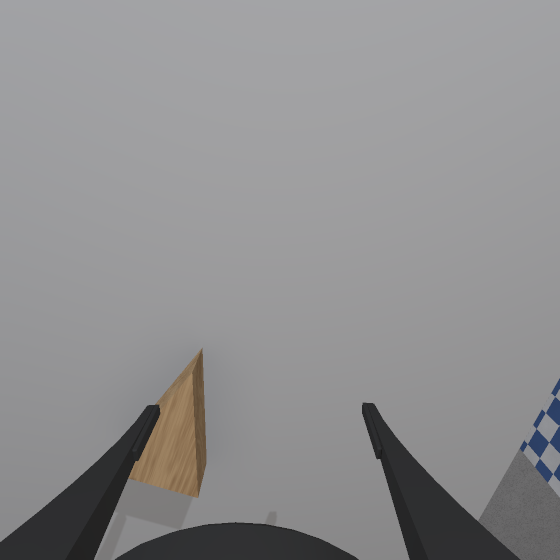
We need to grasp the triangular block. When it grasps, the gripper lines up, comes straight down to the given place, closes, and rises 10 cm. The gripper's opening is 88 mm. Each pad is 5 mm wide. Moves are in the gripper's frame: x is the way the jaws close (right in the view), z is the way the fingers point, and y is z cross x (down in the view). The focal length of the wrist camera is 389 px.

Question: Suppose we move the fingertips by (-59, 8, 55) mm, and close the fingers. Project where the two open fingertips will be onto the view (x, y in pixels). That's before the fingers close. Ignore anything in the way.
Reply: (88, 361) and (240, 360)

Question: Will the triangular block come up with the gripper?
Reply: Yes.

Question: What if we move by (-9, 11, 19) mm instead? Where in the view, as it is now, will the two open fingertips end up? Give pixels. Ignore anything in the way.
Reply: (155, 403) and (334, 401)

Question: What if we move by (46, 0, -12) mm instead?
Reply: (264, 425) and (480, 423)
